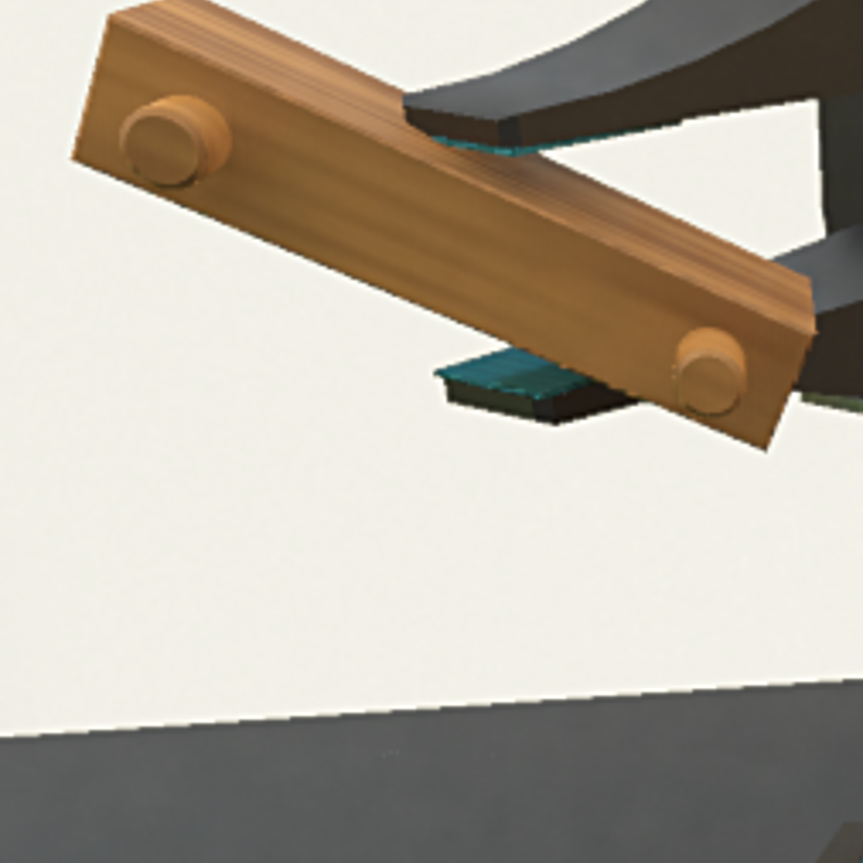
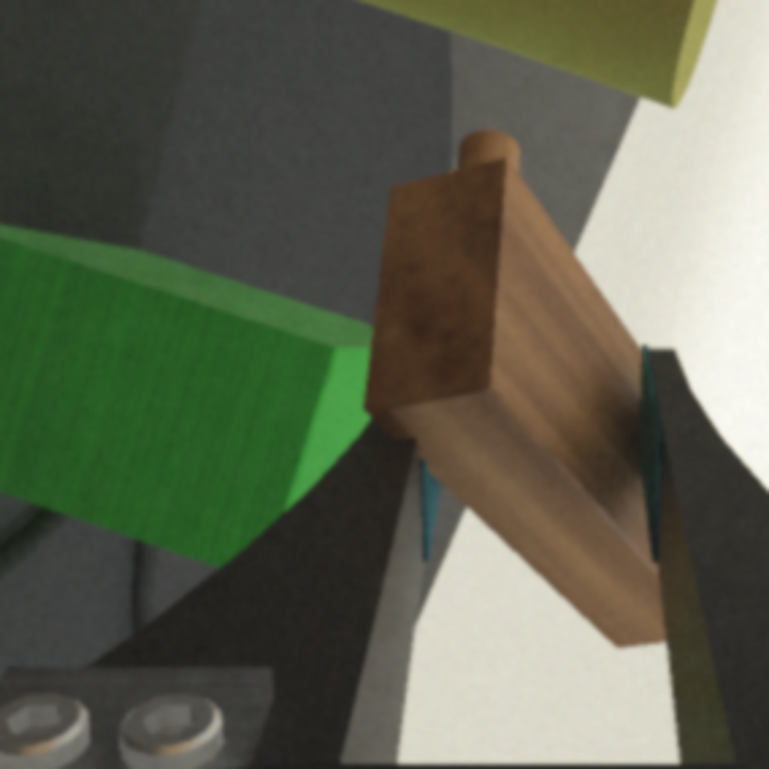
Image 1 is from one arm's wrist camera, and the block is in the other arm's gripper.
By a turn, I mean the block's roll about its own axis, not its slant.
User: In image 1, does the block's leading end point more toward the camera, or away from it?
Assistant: Toward
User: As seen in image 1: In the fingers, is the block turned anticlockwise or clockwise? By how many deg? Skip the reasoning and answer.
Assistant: Clockwise, 24°
